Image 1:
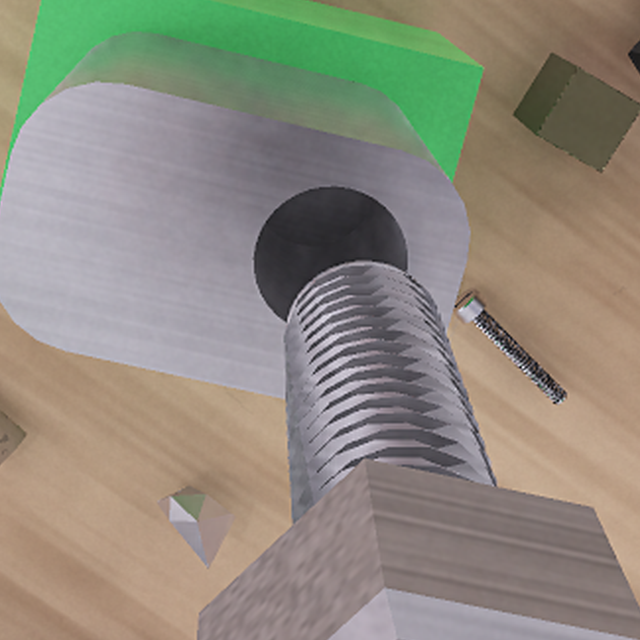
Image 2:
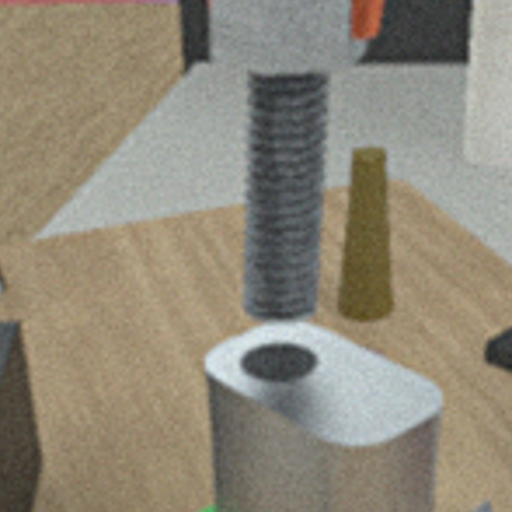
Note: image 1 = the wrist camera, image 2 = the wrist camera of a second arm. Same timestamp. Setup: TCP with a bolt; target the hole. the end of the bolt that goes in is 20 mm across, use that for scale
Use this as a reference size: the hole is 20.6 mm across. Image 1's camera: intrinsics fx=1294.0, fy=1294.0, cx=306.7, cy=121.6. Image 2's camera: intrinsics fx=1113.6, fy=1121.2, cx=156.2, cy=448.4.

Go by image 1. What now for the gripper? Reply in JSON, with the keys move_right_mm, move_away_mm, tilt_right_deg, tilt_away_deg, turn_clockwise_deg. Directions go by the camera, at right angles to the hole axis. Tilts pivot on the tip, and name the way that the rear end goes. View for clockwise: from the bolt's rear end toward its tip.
{"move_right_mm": -1.7, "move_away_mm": -6.3, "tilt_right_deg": 2, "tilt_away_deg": -4, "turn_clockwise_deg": 0}
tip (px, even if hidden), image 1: (362, 331)
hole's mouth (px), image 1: (330, 261)
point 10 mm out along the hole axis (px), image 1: (336, 284)
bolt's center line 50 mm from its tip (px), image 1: (406, 564)
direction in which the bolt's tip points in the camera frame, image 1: [-0.04, -0.25, 0.97]
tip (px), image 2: (280, 309)
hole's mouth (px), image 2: (279, 361)
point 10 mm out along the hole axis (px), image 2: (278, 327)
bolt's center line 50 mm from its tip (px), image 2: (287, 112)
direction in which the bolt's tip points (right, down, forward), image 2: [0.03, 0.85, 0.52]
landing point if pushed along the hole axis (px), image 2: (280, 349)
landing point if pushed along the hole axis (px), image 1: (354, 302)
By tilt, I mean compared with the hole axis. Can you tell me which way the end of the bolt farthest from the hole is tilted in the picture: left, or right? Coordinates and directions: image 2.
Right
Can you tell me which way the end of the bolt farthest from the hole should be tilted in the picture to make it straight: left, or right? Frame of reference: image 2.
Left
